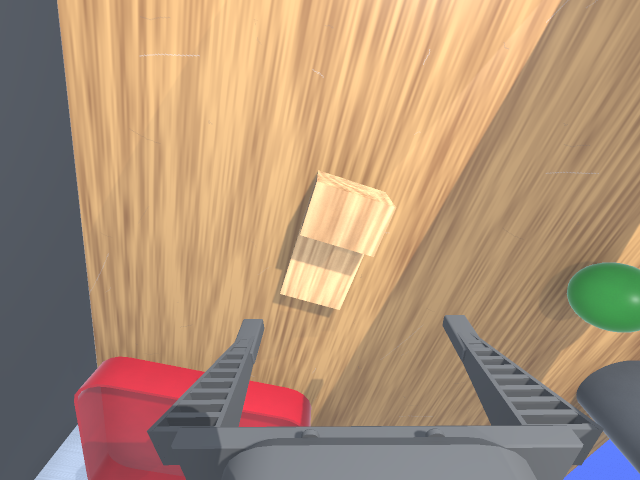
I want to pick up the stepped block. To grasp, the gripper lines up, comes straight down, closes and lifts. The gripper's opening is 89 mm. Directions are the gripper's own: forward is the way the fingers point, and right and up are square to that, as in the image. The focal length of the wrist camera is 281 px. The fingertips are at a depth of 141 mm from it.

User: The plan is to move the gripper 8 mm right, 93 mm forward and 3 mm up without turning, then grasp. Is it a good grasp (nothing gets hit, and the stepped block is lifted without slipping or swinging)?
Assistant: No

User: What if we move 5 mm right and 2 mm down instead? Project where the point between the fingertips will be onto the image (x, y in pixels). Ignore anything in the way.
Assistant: (362, 324)

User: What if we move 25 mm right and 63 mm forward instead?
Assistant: (380, 259)
